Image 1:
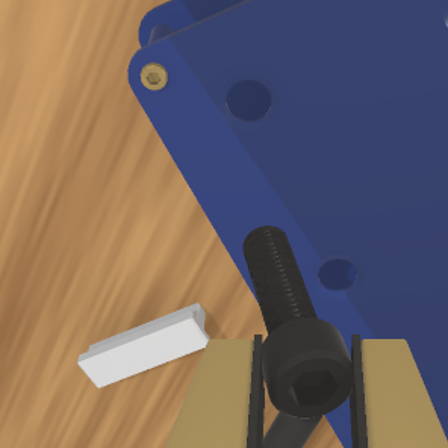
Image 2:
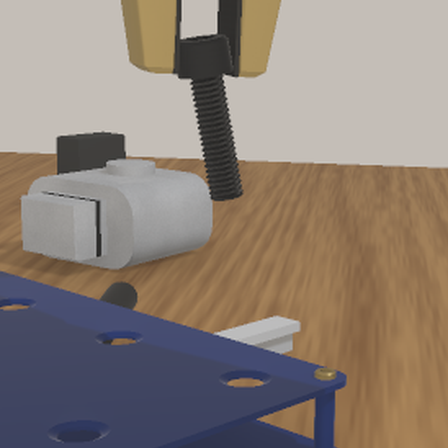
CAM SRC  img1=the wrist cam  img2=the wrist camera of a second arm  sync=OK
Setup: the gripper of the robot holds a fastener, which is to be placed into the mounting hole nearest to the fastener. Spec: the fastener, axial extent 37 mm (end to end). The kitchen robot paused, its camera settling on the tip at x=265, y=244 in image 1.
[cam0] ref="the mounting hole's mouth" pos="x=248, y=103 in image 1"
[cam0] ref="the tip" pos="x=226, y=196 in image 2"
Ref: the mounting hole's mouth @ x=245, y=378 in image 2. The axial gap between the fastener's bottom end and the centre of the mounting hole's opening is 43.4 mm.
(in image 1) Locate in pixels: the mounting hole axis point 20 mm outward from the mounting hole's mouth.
x=247, y=151
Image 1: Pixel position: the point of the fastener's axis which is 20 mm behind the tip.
x=289, y=316
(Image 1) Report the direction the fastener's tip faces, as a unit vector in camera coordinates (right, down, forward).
[-0.22, -0.60, 0.77]
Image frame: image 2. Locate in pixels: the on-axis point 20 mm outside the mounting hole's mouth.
x=245, y=297
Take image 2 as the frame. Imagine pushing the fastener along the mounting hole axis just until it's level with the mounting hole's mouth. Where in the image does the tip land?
x=226, y=373
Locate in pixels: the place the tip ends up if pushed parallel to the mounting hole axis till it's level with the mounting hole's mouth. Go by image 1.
x=264, y=124
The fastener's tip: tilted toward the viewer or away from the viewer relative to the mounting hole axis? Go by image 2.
away
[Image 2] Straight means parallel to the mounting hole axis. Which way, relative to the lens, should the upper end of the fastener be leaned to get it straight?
Away from the lens
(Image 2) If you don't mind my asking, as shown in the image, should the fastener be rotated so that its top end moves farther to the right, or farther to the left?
Its top end should move 9° farther to the right.
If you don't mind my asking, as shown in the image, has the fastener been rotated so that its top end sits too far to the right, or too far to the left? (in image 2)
Its top end sits 9° too far to the left.
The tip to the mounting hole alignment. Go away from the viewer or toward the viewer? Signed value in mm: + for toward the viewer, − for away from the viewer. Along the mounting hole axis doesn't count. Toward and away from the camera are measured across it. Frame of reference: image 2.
3.5
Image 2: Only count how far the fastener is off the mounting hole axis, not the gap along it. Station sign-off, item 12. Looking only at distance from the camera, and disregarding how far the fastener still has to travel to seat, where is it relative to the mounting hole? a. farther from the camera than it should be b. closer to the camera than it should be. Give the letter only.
a
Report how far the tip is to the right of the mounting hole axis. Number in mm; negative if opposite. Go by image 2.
-4.5
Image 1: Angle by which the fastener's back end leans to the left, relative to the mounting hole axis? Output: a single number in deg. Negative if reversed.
-10
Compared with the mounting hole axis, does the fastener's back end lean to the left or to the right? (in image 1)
right
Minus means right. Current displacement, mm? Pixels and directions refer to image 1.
-3.2 mm
